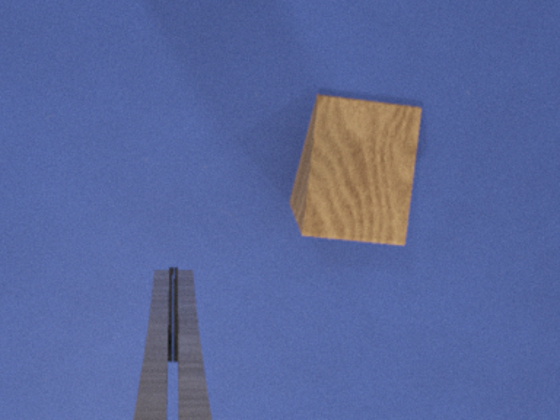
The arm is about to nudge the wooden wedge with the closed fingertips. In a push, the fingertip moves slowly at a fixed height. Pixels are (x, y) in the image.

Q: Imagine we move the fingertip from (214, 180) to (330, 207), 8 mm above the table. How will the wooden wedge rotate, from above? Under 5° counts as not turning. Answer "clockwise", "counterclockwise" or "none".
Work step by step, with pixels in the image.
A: In the image, it goes mostly right.
The center of mass is at (353, 181). Projected to the push's height, it's at (350, 177).
The push's line passes below the center of mass.
Pushing right, below the center of mass, turns it counterclockwise.
Answer: counterclockwise
